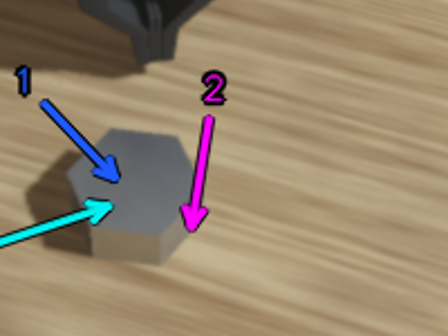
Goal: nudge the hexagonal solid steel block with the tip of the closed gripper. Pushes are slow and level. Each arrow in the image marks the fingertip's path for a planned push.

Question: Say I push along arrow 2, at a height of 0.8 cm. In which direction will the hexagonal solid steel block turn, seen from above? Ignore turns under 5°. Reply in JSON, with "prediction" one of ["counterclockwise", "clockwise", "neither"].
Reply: {"prediction": "clockwise"}
